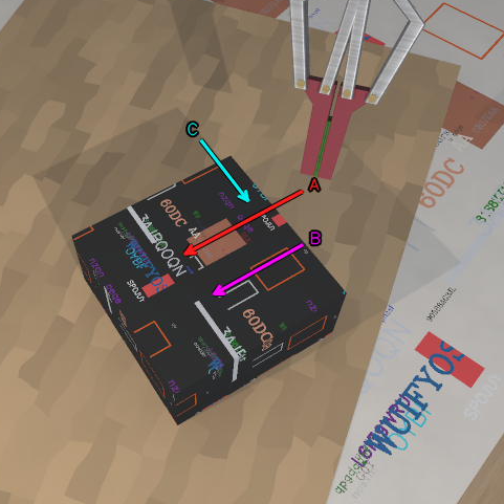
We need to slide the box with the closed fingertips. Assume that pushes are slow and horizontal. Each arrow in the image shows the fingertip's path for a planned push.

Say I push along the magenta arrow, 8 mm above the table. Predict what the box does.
It slides along with almost no turn.
